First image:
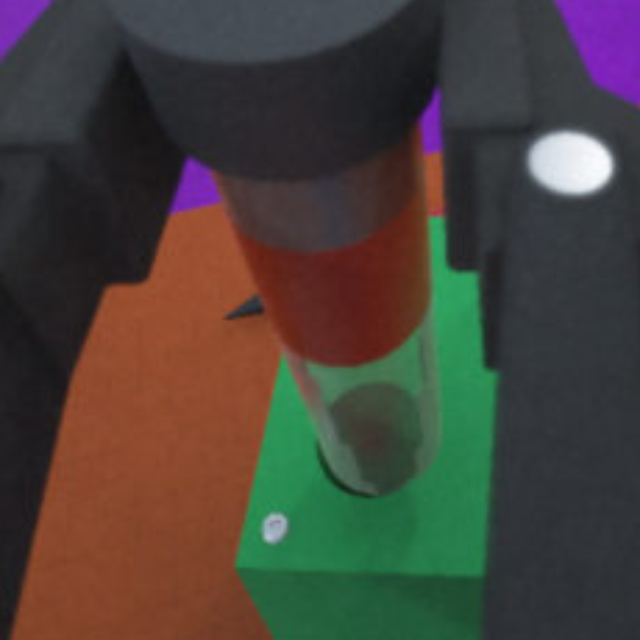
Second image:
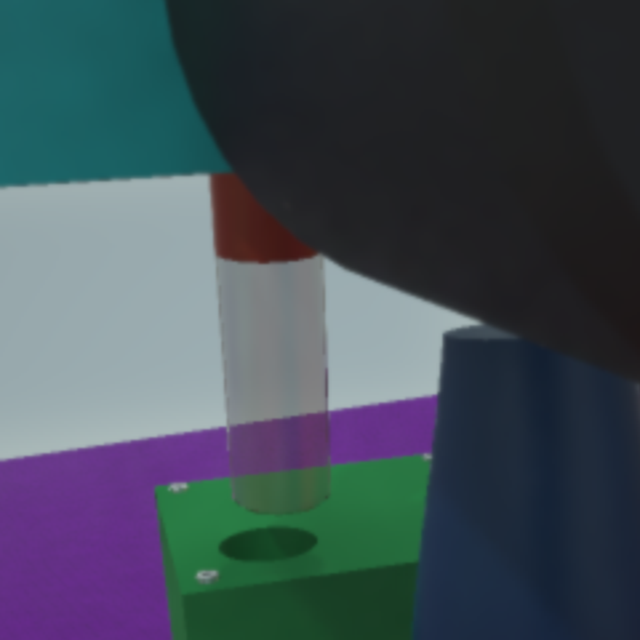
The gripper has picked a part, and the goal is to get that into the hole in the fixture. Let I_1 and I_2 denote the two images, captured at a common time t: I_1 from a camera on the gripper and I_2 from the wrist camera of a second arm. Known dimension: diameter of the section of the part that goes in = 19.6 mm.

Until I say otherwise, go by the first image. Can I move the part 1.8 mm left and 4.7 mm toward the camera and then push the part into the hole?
Not yet. That move goes the wrong way. Swing the part's tail end 7° away from the camera, pivoting on its leading end. Shift the part 1.8 mm left and 4.7 mm away from the camera. Then slide it straight in.
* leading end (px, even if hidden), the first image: (382, 430)
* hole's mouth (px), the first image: (373, 436)
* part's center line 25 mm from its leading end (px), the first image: (368, 367)
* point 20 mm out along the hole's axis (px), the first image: (362, 377)
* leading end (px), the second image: (281, 496)
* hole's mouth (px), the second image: (268, 543)
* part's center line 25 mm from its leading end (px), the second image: (275, 376)
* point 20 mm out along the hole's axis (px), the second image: (260, 449)
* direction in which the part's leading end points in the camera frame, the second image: [0.01, 0.90, 0.44]
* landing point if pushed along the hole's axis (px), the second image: (286, 548)
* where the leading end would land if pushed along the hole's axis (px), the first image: (387, 460)

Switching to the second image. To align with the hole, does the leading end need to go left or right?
left

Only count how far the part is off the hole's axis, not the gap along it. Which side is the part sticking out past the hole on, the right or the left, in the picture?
right
